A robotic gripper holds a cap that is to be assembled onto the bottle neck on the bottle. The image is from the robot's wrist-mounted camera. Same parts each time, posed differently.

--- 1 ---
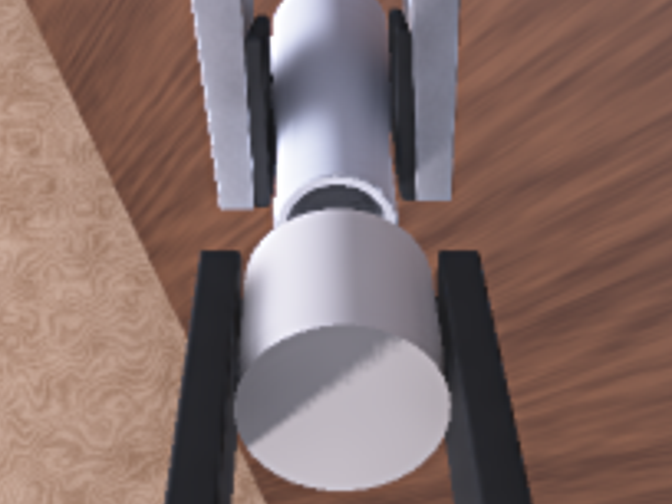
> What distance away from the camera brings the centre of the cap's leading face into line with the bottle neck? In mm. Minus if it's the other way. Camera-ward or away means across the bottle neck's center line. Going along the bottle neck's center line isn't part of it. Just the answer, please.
0
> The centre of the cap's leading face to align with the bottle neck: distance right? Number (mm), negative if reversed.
0
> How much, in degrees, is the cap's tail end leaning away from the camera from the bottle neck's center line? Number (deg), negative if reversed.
0
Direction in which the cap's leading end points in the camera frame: [0.00, -0.46, 0.89]
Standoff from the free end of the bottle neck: 11 mm

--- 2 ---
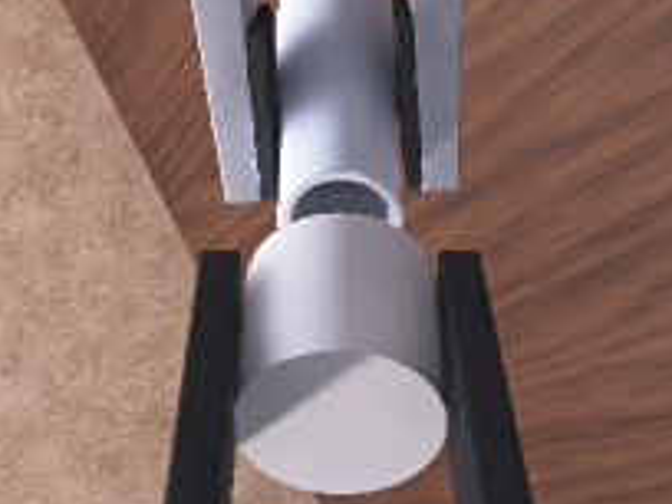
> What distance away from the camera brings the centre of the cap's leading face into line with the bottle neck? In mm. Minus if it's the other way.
0
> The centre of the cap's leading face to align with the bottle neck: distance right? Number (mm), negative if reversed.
0
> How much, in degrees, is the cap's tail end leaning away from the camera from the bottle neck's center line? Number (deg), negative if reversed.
+5
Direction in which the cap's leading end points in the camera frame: [0.03, -0.57, 0.82]
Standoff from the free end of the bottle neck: 11 mm

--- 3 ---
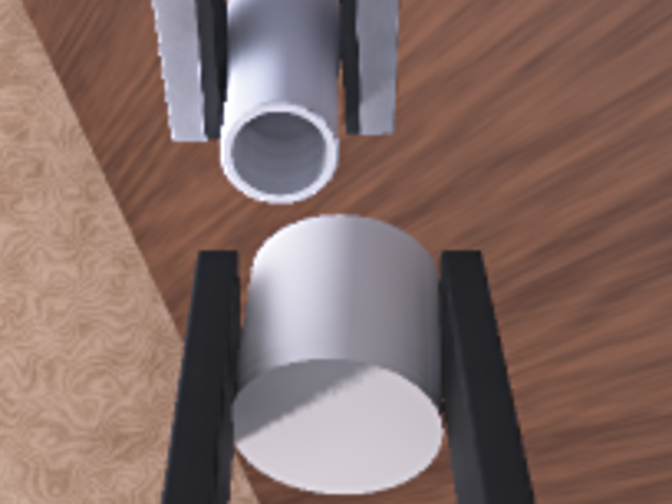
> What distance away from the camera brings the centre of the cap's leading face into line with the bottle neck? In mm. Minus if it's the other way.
-4
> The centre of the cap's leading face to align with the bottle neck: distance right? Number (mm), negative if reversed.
-7
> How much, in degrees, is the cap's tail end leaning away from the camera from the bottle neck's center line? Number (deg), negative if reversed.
+9
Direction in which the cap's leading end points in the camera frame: [0.07, -0.60, 0.80]
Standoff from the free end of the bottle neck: 20 mm

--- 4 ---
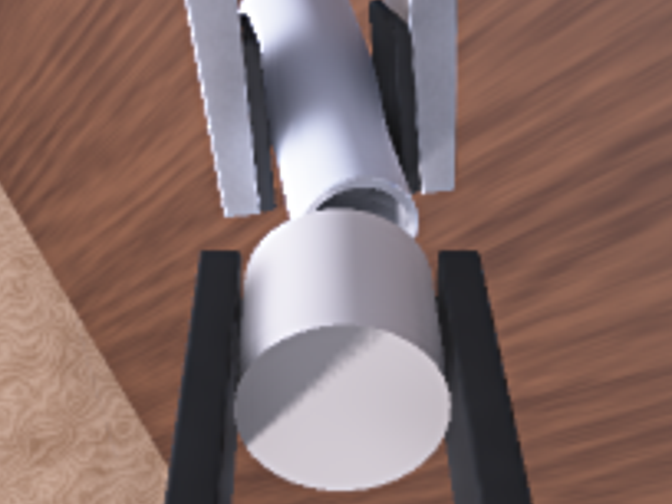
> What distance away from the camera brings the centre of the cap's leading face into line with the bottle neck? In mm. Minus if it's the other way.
+1
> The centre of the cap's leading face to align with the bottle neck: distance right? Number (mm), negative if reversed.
+4
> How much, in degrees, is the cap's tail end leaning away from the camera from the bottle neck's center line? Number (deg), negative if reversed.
-4
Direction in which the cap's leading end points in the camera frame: [0.00, -0.46, 0.89]
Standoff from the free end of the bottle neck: 9 mm

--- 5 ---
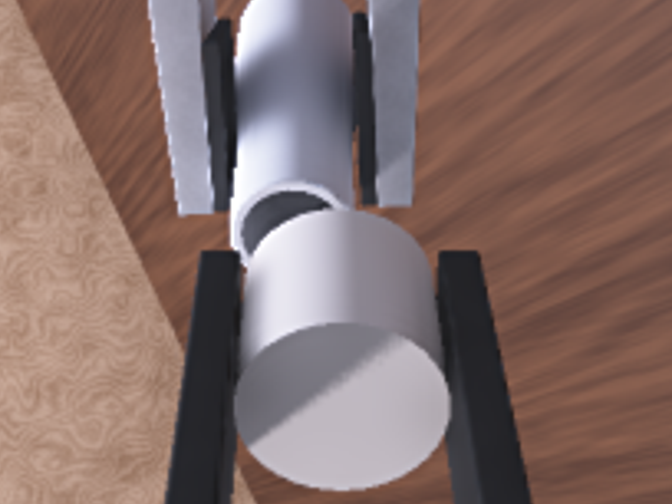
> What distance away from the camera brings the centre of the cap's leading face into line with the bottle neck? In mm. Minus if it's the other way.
0
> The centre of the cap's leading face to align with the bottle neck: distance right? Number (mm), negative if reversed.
-5
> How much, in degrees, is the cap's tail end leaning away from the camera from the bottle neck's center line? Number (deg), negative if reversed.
-1
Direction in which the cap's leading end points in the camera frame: [0.01, -0.45, 0.89]
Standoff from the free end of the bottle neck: 9 mm

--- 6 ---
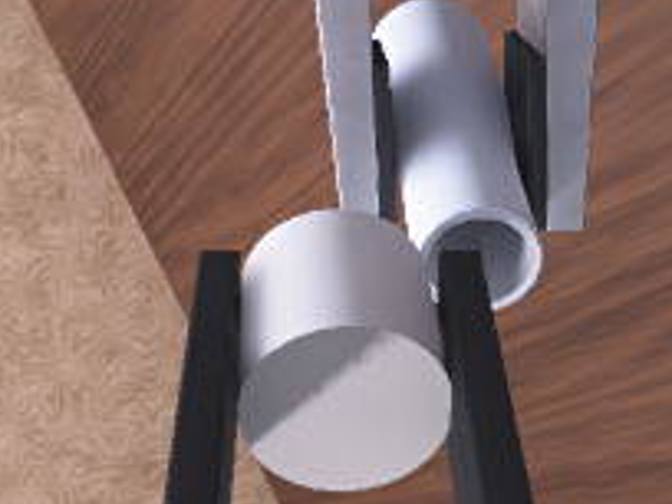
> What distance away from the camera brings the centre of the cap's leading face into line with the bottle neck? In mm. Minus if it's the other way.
+3
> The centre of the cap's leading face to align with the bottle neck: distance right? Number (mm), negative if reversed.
+15
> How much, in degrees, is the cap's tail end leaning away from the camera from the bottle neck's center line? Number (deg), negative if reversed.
0
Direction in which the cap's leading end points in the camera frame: [-0.04, -0.47, 0.88]
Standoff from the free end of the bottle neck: 5 mm

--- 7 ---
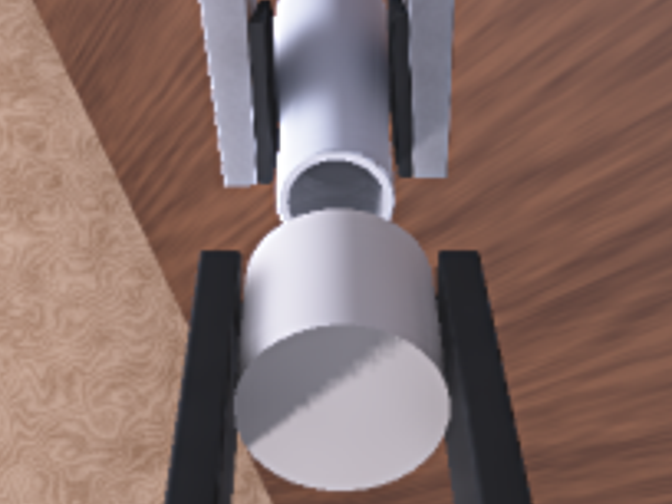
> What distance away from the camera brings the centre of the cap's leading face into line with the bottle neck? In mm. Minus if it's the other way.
+1
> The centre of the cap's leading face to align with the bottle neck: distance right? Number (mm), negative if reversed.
0
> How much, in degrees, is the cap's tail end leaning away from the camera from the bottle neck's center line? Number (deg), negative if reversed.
0
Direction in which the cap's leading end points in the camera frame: [0.01, -0.46, 0.89]
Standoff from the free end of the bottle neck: 17 mm

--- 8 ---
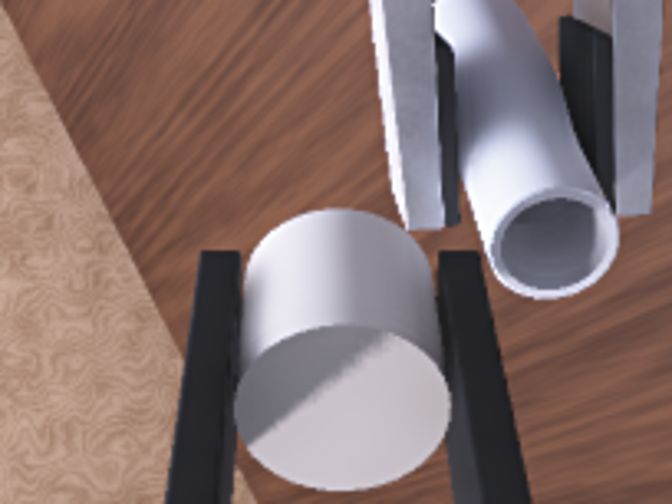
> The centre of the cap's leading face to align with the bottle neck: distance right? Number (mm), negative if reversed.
+23
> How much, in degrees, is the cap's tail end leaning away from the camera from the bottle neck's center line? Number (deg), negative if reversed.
+1
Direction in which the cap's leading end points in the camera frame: [0.00, -0.46, 0.89]
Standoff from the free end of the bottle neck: 2 mm
